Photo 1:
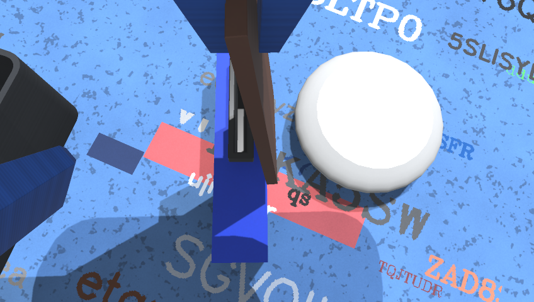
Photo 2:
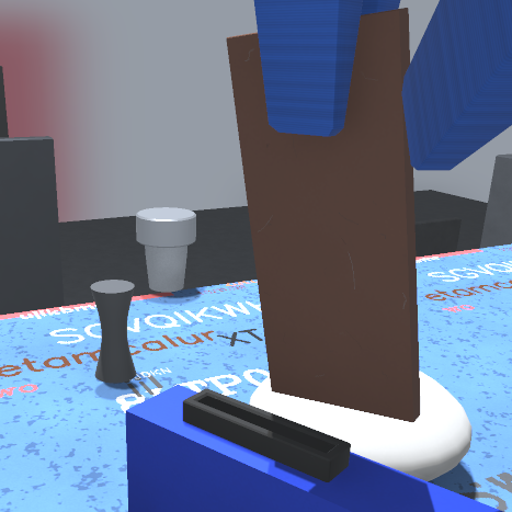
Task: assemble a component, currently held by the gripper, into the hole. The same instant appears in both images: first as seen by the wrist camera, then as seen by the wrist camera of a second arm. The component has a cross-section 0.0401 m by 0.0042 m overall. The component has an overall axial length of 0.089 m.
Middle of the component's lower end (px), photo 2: (341, 402)
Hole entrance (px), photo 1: (241, 105)
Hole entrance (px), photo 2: (262, 420)
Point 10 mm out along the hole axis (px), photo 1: (240, 96)
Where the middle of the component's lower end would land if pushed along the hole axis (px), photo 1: (269, 141)
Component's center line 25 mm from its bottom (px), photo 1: (264, 108)
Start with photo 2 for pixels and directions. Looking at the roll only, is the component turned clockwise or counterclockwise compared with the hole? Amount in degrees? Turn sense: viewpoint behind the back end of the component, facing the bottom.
1° counterclockwise
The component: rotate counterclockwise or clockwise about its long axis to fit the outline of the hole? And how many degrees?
1° clockwise
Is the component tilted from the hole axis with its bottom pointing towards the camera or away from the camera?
Away
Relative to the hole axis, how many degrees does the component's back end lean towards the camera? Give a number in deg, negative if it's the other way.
3
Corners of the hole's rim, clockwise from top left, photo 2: (195, 399), (207, 393), (336, 443), (325, 451)
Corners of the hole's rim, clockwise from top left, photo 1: (235, 62), (247, 62), (247, 151), (234, 151)
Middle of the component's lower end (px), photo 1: (270, 137)
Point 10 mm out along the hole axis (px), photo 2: (264, 385)
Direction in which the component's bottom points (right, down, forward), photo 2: [0.16, 0.90, 0.40]
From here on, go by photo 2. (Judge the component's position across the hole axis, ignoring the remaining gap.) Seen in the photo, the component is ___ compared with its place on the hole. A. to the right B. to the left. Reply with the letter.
A
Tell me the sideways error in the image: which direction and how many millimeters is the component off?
Right, 19.9 mm
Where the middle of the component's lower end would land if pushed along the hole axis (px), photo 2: (339, 423)
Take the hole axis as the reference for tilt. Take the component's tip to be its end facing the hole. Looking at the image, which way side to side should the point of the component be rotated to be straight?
Left
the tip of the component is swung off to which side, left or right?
right
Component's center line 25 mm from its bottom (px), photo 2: (334, 312)
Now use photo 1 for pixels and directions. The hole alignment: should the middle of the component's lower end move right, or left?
Left
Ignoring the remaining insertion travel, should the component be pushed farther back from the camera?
Yes.
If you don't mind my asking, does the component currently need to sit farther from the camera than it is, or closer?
farther
